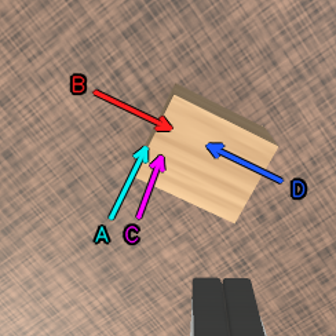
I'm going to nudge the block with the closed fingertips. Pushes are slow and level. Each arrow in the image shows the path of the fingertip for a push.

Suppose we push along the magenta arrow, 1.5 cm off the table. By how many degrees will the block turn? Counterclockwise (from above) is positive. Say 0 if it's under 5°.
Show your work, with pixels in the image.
The push goes from (138, 216) to (161, 157).
In the image, it goes mostly up.
The center of mass is at (203, 150).
The push's line passes left of the center of mass.
Pushing up, left of the center of mass, turns it clockwise.
Answer: -24
